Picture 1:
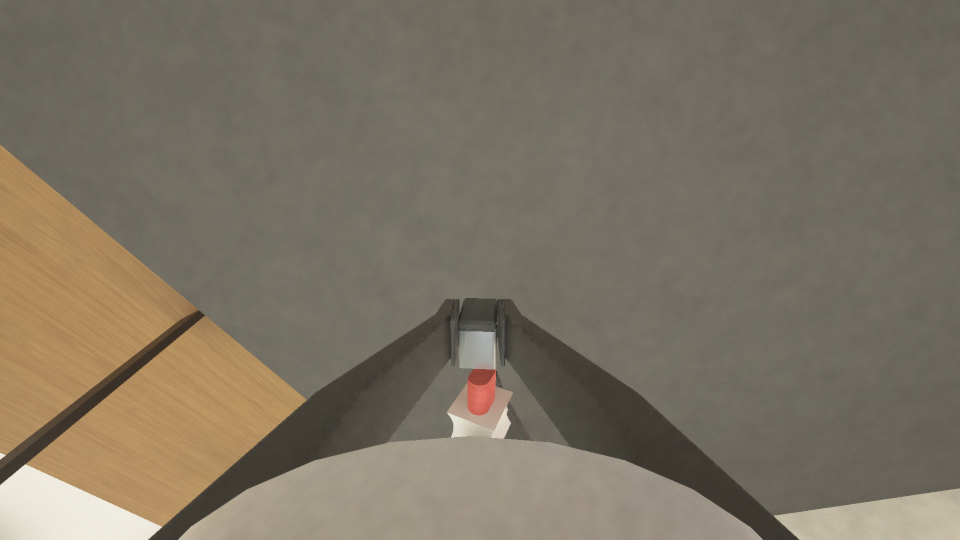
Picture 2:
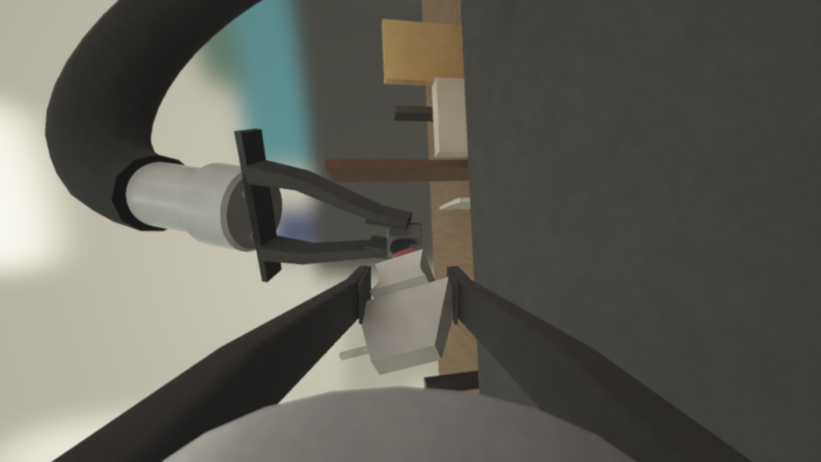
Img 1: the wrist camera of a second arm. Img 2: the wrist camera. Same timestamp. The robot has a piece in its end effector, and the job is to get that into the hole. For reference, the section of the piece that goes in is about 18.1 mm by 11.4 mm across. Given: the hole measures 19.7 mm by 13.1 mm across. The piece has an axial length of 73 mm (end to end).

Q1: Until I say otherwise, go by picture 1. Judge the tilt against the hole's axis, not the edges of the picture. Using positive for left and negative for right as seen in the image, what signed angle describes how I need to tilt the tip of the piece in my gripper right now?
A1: 2.2°
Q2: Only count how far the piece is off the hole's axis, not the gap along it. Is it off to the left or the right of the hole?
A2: right
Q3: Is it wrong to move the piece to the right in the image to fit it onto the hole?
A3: Yes
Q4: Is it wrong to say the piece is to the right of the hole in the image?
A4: No
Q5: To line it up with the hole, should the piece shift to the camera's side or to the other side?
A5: the camera's side
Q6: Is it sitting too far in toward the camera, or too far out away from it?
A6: Too far out away from it
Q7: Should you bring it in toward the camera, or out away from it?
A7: In toward the camera
